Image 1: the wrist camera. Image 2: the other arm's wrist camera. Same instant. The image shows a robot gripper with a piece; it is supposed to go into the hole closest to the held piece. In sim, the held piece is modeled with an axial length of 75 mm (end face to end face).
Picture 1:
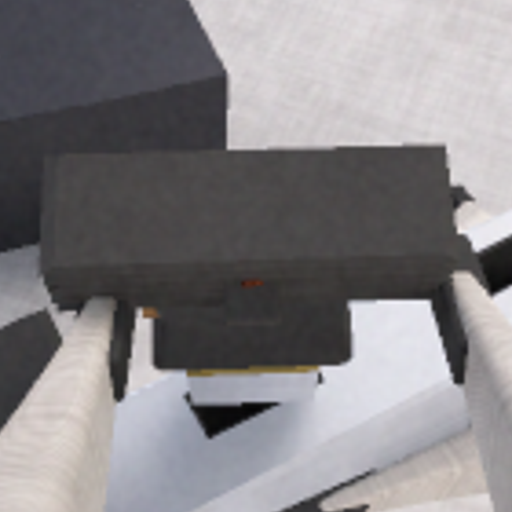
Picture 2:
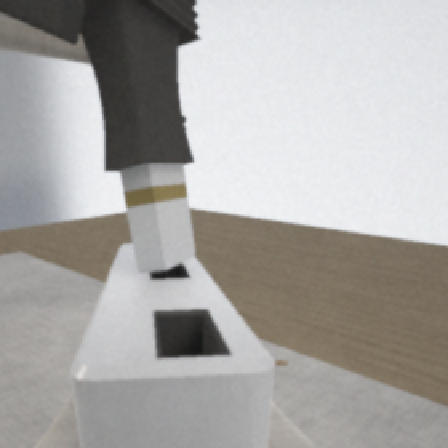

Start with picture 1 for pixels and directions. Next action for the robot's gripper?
Swing the piece's tail end 8° away from the viewer, pivoting on its leading end. Twist it 26° anticlockwise, as seen from its tail end. Then slide it straight in.
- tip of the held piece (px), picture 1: [252, 383]
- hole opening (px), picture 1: [254, 388]
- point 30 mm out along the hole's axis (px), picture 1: [249, 315]
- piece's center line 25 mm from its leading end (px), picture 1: [251, 338]
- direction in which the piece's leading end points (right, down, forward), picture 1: [-0.03, 0.35, 0.94]
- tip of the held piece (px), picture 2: [168, 263]
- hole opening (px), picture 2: [168, 270]
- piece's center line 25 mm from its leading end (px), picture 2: [155, 178]
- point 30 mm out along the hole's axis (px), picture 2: [165, 165]
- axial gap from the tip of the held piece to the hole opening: 2 mm
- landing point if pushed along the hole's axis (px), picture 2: [168, 270]
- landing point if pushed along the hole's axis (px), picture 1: [253, 387]
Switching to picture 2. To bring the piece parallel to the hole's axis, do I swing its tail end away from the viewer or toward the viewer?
toward
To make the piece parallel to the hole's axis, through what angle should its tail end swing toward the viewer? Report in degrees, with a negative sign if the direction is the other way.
+2
